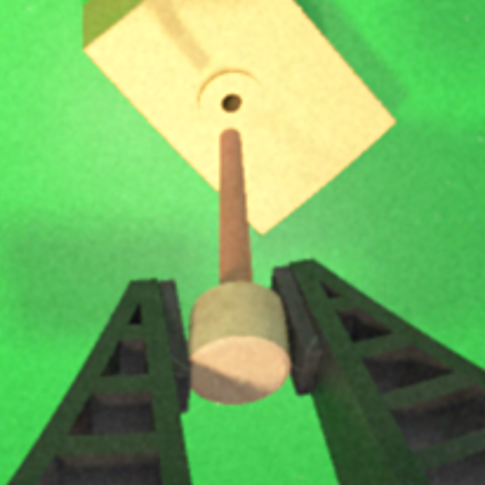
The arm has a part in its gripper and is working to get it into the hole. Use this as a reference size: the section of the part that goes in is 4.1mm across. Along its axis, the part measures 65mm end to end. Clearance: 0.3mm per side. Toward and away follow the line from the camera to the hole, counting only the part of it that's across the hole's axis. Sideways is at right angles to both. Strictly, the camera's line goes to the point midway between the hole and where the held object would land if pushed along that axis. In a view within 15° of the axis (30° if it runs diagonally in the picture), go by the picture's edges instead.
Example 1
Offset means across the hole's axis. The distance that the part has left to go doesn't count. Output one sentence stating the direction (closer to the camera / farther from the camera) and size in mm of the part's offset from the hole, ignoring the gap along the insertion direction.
The part is 3.0 mm closer to the camera.
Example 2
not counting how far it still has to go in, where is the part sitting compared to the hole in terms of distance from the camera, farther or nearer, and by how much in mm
nearer, 3.0 mm
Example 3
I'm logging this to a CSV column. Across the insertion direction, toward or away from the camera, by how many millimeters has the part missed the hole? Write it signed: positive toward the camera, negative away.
3.0
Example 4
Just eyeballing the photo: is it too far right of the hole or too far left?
It's too far left.
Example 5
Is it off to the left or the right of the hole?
left
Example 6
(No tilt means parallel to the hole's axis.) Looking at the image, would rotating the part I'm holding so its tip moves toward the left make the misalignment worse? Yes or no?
No
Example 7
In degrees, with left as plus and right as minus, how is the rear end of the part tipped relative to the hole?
+9°
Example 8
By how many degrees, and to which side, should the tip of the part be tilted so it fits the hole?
9° to the left
